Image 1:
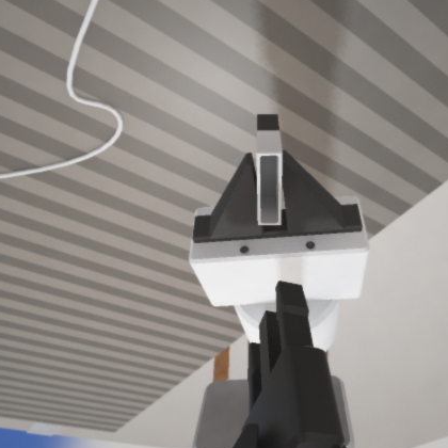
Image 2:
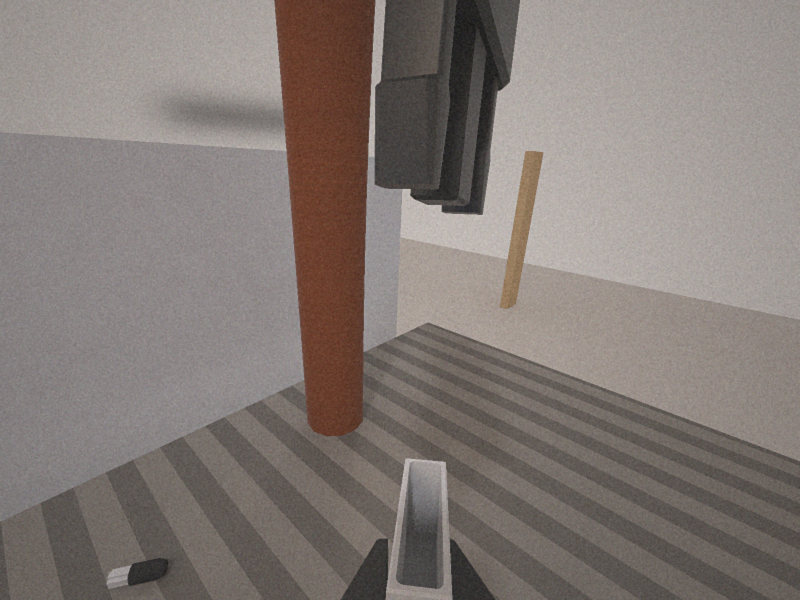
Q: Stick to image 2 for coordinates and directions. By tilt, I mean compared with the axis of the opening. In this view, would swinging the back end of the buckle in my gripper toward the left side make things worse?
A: No
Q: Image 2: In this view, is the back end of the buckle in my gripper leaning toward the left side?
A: No
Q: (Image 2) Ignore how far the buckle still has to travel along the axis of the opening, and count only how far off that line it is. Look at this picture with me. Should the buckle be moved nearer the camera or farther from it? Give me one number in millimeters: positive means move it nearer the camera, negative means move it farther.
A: -7.5 mm
